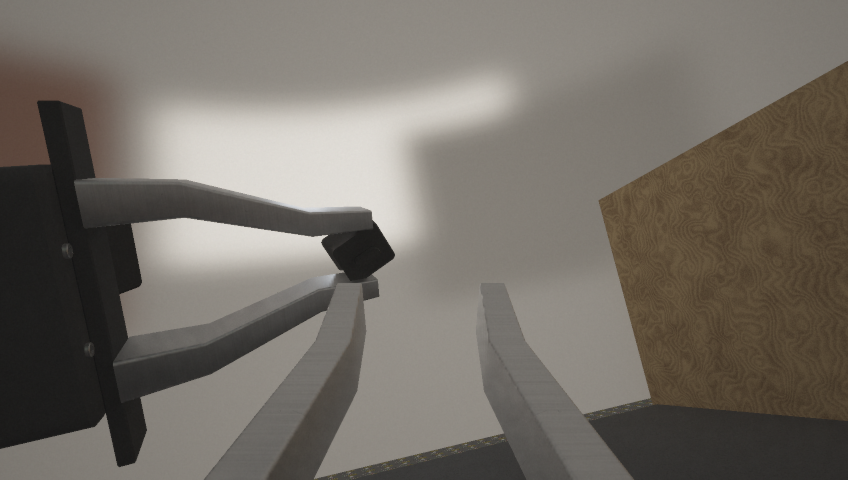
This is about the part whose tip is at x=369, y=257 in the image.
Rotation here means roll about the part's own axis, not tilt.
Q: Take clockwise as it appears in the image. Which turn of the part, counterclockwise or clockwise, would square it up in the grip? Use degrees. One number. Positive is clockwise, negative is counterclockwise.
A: 27

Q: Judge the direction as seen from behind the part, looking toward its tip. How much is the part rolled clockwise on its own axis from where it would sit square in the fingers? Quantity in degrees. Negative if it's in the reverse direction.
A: 27
